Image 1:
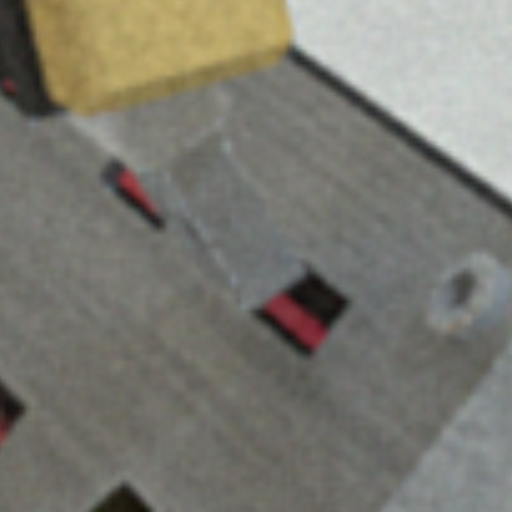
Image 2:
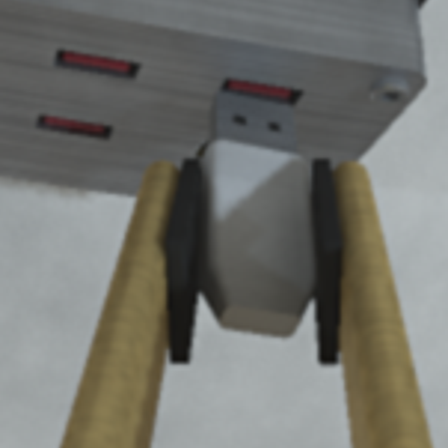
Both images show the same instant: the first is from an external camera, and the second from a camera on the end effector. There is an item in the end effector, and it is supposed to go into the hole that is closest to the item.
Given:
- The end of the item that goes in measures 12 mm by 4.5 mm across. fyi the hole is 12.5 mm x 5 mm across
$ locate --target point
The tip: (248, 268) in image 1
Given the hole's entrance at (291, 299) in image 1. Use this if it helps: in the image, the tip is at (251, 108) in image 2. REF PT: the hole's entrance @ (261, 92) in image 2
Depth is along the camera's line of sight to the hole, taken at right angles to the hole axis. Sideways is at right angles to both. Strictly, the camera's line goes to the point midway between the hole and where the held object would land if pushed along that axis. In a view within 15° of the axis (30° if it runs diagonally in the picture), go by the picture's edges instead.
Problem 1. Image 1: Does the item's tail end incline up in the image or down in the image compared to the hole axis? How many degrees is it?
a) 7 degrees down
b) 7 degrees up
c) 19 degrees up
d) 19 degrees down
c
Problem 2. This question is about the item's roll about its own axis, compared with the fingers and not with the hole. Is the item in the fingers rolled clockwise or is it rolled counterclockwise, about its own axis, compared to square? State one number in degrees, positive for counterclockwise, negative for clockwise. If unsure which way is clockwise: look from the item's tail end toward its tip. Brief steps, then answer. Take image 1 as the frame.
Across its tip, its midline runs from (221, 288) to (275, 249)
Square in the fingers, that would run from (226, 290) to (270, 247)
So it's rolled about 18° clockwise
=> -18
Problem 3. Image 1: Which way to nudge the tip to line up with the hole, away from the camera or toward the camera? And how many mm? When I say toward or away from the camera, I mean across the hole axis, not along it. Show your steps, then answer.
Image 1: tip at (248, 268), hole at (291, 299)
Image 2: tip at (251, 108), hole at (261, 92)
Let g be the gap along the axis, d the offset away from image 1's camera, and s the offset downward in image 1
s ≈ 0.1 mm
In image 1 it looks 3.4 mm out along the axis: 0.86 g + 0.51 d = 3.4
In image 2 it looks -1.5 mm across the axis (right is positive): -0.96 d - 0.29 s = -1.5
Solving: g = 3.0 mm, d = 1.5 mm
=> toward, 1.5 mm
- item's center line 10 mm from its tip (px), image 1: (170, 145)
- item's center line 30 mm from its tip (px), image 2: (257, 263)
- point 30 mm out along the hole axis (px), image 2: (262, 280)
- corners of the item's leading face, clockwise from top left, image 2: (216, 89), (293, 105), (284, 127), (208, 111)
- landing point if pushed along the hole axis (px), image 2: (251, 91)
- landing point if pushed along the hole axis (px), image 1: (280, 293)
